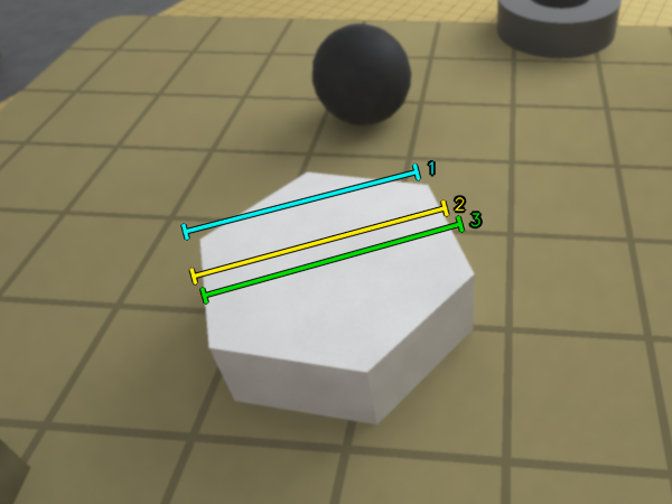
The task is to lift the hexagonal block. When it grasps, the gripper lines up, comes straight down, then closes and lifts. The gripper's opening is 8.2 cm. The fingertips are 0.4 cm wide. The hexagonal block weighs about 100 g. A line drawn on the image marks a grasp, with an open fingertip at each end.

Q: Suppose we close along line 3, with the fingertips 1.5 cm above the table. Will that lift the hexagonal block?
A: Yes.
